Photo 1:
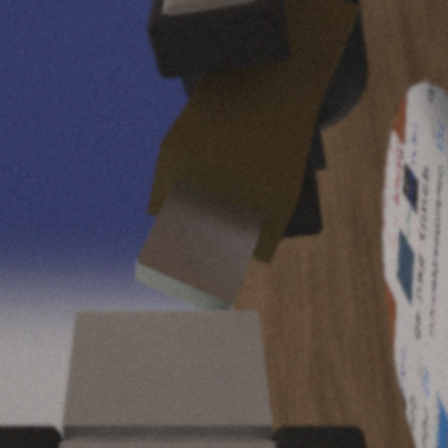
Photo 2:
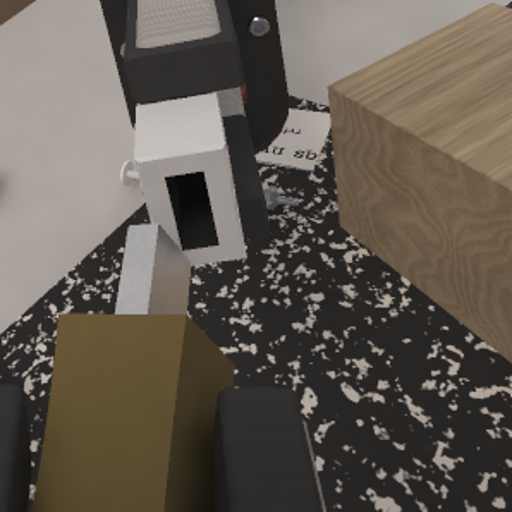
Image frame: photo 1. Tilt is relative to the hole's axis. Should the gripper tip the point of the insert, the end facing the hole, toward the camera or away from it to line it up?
Toward the camera

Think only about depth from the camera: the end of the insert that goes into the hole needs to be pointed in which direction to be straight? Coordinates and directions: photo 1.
Toward the camera

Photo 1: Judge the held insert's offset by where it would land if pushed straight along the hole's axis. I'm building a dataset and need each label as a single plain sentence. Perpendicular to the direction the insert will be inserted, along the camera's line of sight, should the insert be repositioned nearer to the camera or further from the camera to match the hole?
It should be repositioned further from the camera.

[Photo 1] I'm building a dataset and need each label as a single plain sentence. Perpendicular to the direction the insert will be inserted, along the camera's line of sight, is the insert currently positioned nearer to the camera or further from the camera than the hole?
It is positioned nearer to the camera.

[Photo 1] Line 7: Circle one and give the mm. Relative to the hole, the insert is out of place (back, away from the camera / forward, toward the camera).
Forward, toward the camera, 4.2 mm

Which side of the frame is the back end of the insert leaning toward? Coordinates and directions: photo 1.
Right

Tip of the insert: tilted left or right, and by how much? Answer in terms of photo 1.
Left by 22°

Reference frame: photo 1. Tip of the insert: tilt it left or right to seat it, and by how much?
Right by 22°

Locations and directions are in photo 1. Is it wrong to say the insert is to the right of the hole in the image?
No

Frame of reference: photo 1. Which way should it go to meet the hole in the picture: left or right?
Left

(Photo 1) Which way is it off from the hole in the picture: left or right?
Right
